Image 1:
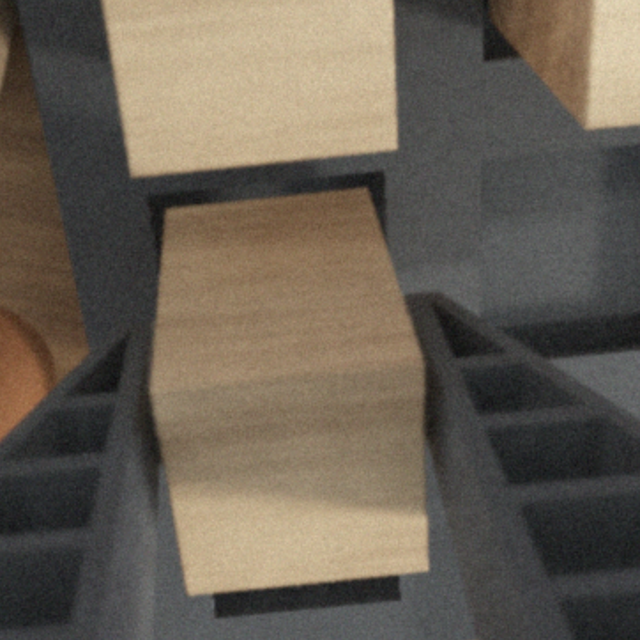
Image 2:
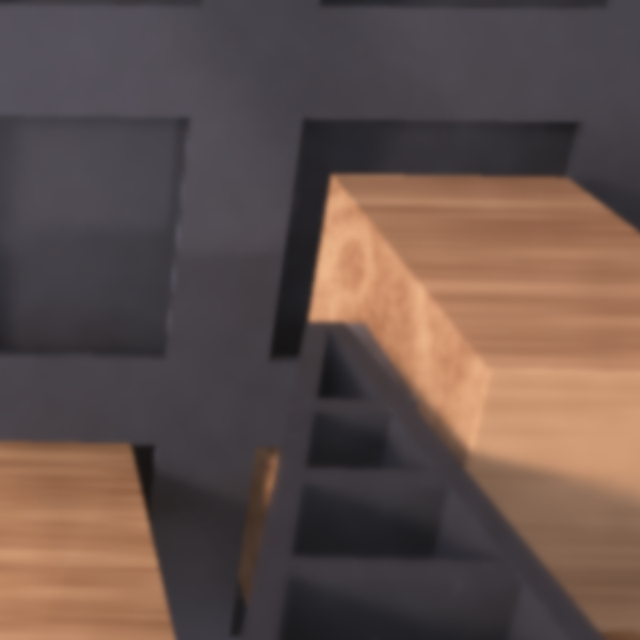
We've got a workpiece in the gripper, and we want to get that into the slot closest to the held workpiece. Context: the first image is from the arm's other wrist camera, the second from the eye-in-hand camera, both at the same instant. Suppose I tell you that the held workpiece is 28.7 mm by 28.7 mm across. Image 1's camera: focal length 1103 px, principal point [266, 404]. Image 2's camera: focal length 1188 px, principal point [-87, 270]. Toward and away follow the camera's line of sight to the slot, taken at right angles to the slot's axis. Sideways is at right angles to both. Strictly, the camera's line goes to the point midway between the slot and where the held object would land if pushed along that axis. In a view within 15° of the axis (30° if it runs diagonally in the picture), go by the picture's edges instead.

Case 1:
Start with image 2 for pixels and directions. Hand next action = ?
It's lined up and straight, so guide it straight in.
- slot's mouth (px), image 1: [275, 290]
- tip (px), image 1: [275, 288]
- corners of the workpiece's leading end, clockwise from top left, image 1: [166, 208], [366, 187], [375, 361], [192, 380]
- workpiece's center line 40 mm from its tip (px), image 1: [292, 439]
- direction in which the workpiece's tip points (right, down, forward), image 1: [-0.04, -0.54, 0.84]
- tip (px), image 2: [427, 279]
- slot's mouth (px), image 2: [418, 247]
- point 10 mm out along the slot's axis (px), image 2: [446, 279]
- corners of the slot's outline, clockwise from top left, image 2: [302, 118], [584, 121], [524, 365], [268, 361]
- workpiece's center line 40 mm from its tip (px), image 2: [569, 452]
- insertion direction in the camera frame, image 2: [0.04, -0.42, 0.91]
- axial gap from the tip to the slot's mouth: 5 mm
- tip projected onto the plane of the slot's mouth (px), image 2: [415, 265]
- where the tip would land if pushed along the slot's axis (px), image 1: [274, 275]
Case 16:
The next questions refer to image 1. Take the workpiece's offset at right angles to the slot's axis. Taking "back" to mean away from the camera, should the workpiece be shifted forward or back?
back
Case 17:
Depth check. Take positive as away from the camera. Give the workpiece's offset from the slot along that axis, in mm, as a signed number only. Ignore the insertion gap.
-3
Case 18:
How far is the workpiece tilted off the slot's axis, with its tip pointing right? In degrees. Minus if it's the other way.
0
